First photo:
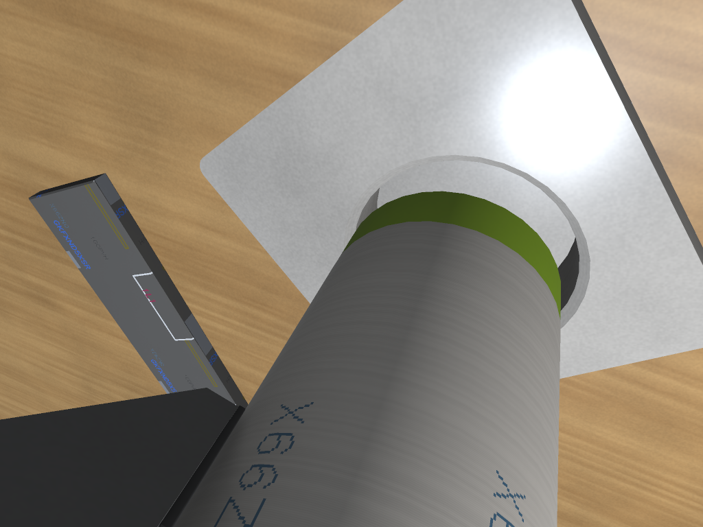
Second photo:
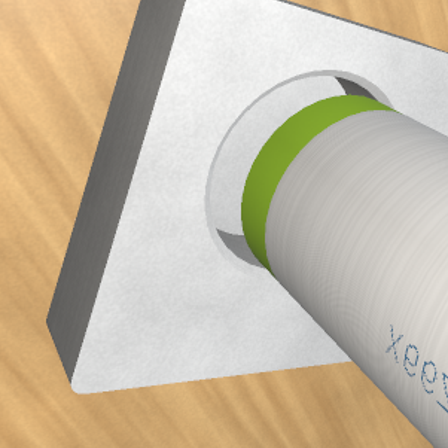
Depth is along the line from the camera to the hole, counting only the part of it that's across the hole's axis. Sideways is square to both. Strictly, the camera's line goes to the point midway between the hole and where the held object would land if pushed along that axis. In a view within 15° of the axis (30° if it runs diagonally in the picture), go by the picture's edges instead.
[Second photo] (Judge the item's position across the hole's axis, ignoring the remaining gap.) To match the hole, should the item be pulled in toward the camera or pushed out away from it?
Pulled in
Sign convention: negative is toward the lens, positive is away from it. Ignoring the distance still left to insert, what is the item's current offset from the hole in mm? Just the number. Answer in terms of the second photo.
1.5
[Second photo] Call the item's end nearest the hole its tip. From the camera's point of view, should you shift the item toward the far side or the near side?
The near side
